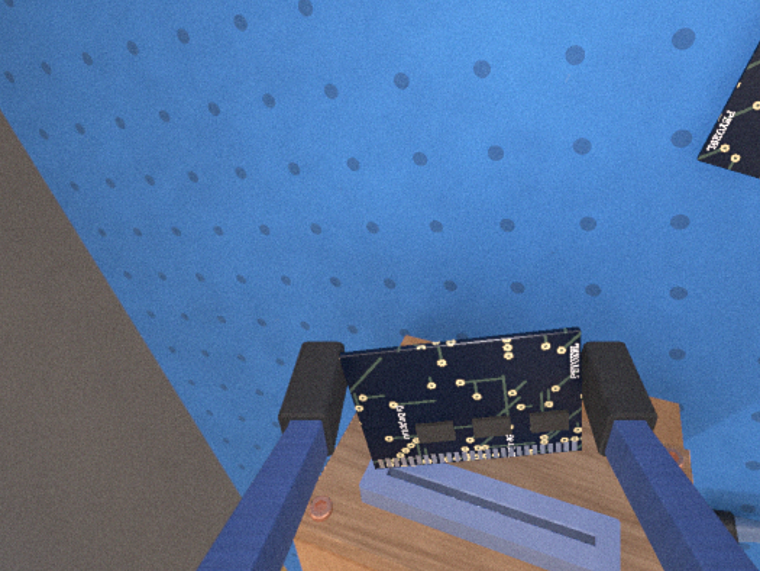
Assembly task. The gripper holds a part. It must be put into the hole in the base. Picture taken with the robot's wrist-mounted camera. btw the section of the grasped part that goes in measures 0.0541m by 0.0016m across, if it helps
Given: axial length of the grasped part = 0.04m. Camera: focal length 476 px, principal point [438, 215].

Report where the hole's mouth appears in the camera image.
[485, 502]
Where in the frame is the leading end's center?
[476, 457]
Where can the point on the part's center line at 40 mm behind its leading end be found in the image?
[457, 342]
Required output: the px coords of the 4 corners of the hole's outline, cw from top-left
[390, 466], [594, 535], [593, 544], [387, 473]
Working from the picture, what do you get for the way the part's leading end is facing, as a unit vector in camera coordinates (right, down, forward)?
[0.14, 0.88, 0.46]
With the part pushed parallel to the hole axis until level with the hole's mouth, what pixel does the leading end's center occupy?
[475, 476]
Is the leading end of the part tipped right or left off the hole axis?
Right
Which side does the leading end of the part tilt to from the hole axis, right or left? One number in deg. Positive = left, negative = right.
-9
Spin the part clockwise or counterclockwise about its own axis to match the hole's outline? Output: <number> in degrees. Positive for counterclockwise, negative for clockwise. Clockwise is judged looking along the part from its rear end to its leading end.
-19
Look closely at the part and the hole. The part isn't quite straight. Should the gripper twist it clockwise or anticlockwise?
clockwise
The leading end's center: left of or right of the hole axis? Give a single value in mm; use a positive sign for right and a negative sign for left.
-3.1
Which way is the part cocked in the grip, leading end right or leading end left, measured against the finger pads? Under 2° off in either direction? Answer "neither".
Right
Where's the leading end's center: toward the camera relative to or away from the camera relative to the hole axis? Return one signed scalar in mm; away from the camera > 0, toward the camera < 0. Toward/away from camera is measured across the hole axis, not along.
+6.5
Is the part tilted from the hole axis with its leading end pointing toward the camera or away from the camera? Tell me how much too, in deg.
Toward, 2°
